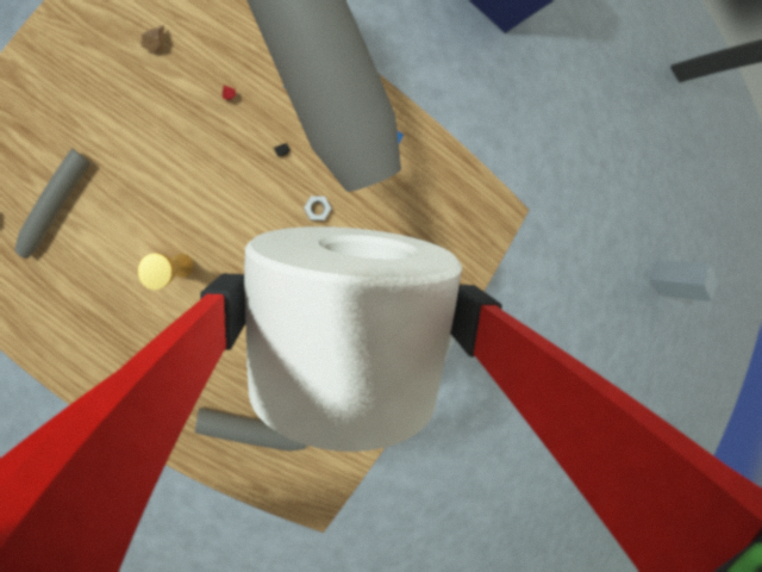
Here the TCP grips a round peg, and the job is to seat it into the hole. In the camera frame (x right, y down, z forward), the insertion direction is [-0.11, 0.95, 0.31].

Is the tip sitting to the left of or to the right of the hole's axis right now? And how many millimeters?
1 mm left
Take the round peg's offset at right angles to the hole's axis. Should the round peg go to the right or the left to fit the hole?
It should go to the right.
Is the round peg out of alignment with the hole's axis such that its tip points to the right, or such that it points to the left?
right
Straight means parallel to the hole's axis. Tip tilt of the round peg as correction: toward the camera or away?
As correction, the tip should be tilted 7.2° toward the camera.
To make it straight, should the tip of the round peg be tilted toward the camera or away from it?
The tip should be tilted 7.2° toward the camera.
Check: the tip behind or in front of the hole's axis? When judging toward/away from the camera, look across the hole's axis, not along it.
behind
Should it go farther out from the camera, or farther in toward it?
Farther in toward the camera, 4 mm.
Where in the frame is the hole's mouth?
[368, 245]
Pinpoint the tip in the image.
[373, 179]
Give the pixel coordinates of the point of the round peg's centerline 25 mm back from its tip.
[346, 114]
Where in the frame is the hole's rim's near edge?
[367, 256]
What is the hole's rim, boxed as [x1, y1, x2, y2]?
[324, 236, 413, 257]
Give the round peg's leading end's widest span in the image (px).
59
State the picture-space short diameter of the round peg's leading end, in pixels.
9
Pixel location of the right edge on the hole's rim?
[413, 250]
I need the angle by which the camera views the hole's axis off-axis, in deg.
77.8
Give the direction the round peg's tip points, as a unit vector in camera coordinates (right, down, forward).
[0.37, 0.84, 0.40]
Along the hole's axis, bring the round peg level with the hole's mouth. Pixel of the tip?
[366, 243]
